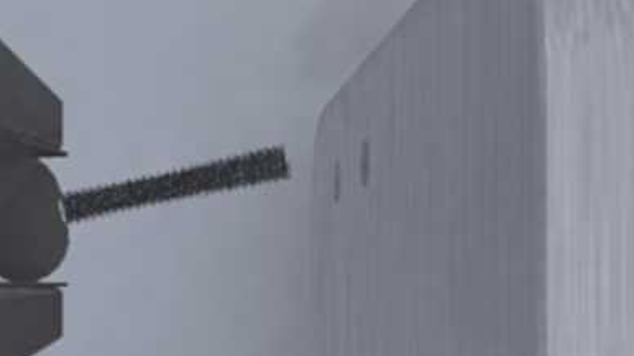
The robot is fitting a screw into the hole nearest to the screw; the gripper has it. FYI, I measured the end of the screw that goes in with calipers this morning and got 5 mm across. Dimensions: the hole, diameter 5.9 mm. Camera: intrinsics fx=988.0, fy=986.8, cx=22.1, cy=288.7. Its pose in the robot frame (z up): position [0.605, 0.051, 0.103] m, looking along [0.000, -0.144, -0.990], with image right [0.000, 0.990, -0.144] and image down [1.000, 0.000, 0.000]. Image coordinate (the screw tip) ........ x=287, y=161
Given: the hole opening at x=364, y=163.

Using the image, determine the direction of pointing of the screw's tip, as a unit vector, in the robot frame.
[-0.20, 0.98, 0.00]

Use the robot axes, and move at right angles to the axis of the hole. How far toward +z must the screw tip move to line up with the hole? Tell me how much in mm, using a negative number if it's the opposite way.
3

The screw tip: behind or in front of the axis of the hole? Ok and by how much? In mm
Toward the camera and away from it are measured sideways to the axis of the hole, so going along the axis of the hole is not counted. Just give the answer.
3 mm behind

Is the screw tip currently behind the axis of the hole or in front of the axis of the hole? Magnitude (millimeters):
3 mm behind

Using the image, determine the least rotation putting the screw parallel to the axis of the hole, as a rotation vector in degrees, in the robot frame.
[0, 0, -11]

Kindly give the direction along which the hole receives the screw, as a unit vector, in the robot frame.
[0.00, 1.00, 0.00]

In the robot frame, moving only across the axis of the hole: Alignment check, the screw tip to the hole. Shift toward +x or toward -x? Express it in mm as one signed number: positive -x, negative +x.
-1

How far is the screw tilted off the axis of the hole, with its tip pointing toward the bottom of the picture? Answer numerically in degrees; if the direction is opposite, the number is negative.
-11

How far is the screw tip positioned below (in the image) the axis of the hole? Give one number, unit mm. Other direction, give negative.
0

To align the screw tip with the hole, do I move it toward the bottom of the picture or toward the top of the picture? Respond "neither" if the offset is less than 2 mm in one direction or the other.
neither
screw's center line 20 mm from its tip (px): x=132, y=194
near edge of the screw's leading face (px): x=290, y=161
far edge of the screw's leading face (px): x=285, y=161
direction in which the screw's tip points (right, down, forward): [0.97, -0.20, -0.14]

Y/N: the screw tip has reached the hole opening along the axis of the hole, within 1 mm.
no
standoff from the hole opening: 9 mm
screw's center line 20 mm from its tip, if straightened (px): x=128, y=164
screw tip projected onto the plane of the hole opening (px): x=360, y=160
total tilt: 11°
